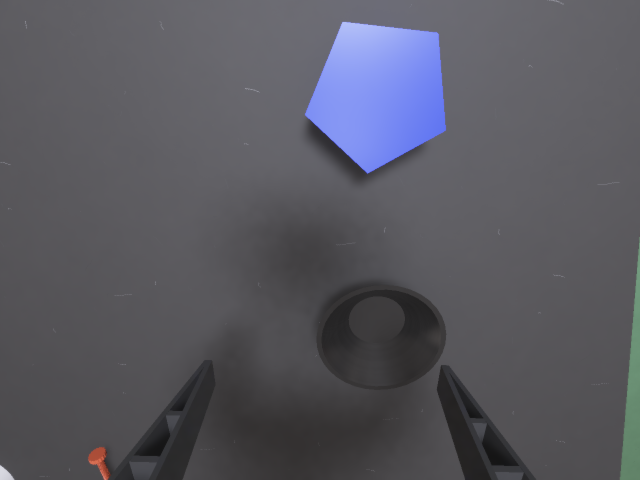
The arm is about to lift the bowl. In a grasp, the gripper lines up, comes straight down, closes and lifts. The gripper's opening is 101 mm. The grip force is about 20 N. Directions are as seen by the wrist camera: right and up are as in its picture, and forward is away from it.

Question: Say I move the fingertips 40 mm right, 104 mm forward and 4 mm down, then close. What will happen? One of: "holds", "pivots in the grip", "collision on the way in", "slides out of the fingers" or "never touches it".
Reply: holds
